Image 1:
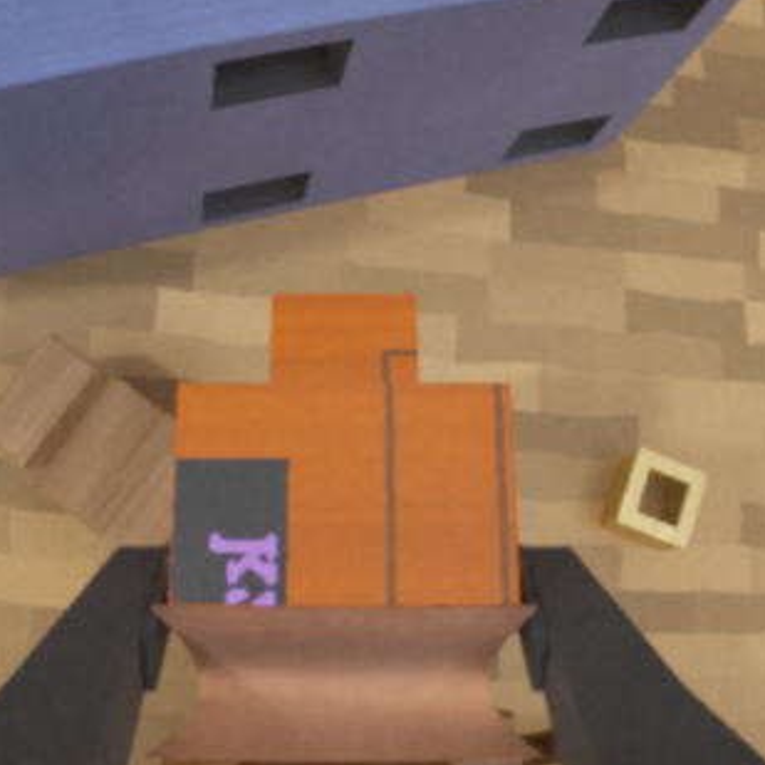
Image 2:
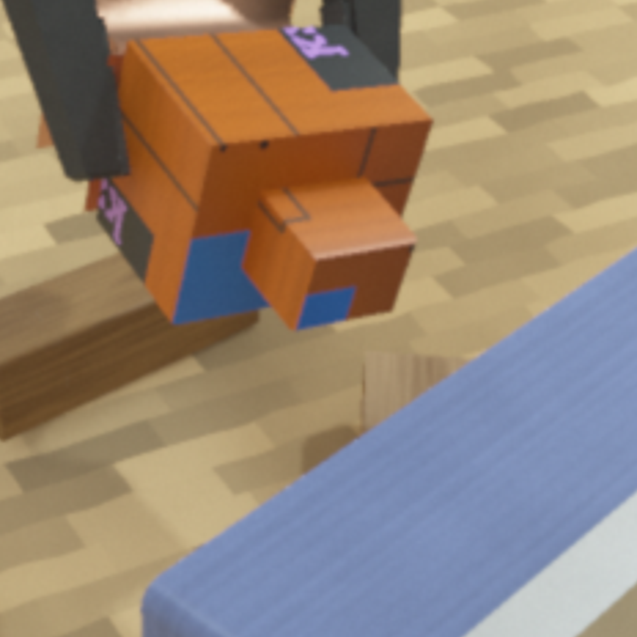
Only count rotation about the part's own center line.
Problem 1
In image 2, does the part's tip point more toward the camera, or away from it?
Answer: toward
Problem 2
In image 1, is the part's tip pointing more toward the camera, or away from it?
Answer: away
